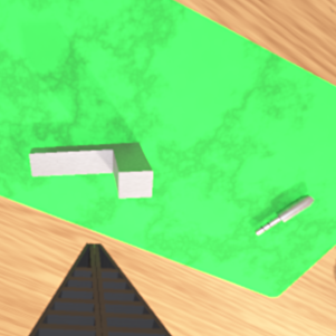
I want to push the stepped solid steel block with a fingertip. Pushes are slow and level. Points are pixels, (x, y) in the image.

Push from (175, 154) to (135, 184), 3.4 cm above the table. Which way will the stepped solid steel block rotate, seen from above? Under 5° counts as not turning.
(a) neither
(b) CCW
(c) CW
c
